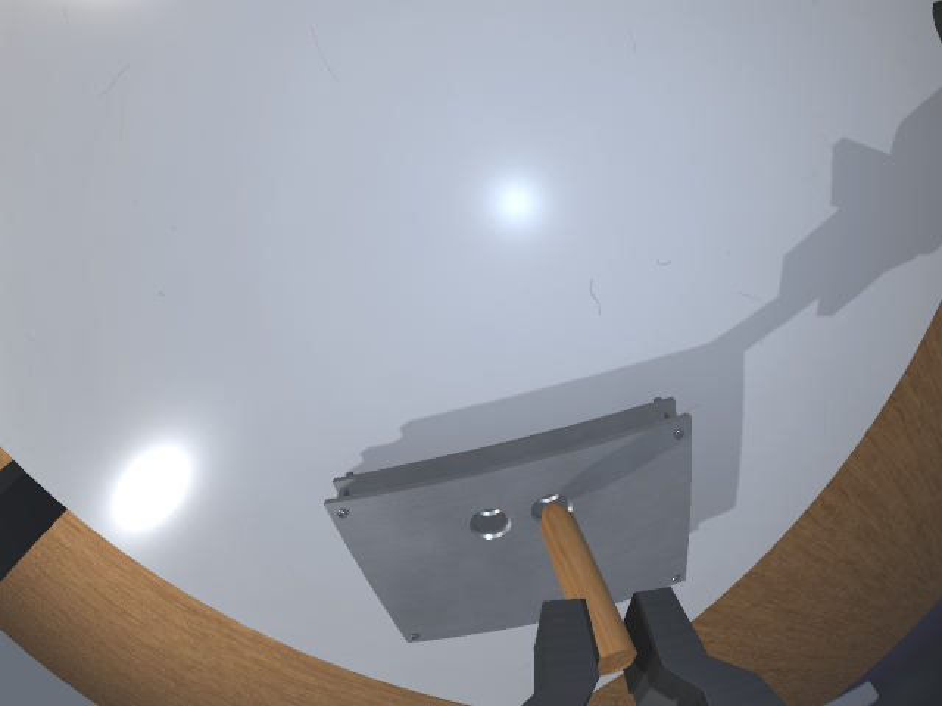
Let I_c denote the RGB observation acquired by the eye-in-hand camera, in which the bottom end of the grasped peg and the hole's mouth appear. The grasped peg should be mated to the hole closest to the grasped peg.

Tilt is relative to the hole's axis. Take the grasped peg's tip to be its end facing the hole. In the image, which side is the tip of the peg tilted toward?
Left
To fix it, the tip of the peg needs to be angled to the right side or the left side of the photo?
It needs to be angled to the right side.
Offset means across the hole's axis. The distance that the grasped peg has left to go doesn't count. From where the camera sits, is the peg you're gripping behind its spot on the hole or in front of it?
In front
